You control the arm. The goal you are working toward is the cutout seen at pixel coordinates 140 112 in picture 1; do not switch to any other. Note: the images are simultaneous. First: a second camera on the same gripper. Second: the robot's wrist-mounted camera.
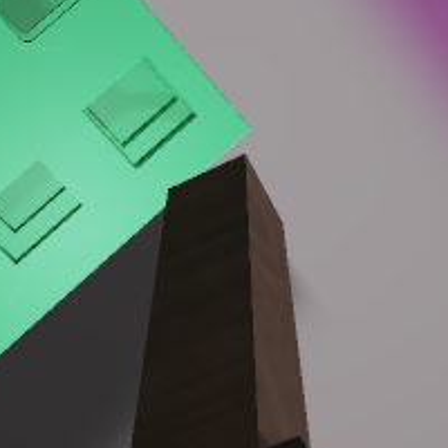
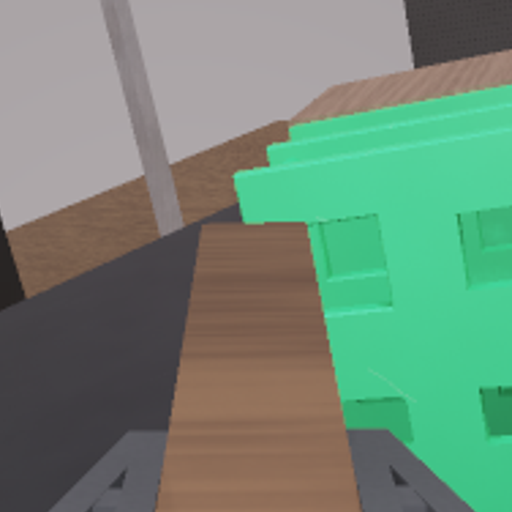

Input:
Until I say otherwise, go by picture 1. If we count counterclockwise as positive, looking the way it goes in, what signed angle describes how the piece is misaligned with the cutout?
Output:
-12°
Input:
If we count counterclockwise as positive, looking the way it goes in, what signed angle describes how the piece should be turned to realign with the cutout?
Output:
12°
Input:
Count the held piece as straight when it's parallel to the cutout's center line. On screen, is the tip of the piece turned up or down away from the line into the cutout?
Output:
up
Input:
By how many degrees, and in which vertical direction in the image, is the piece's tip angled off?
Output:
10° up
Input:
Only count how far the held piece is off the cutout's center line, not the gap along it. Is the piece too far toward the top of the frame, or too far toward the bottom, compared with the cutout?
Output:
Too far toward the bottom
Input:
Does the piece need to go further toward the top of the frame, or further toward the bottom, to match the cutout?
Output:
Further toward the top
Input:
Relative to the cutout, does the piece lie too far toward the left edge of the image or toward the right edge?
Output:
It lies too far toward the right edge.
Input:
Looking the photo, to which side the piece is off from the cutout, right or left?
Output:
Right
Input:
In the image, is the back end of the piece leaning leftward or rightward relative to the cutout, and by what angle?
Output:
Leftward, 14°
